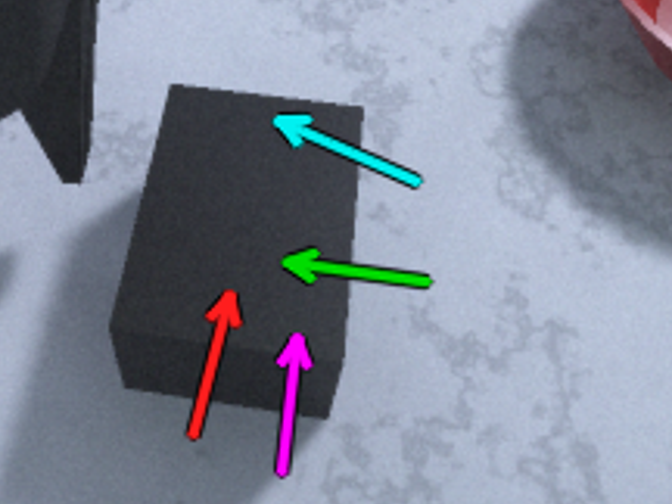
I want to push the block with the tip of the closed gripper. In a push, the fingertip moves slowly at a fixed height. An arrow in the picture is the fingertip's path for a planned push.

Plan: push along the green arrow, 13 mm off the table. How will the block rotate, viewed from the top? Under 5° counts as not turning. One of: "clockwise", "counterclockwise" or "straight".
straight
